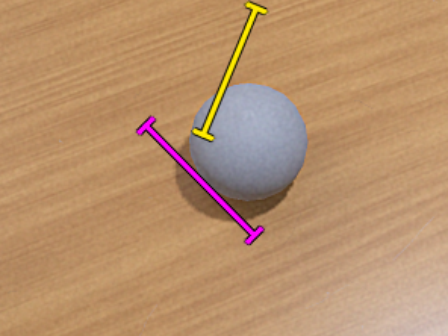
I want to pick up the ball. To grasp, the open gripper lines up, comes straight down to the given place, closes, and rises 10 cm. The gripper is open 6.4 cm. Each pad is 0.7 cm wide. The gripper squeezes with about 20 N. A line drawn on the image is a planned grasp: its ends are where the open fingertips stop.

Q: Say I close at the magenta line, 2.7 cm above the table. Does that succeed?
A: No.
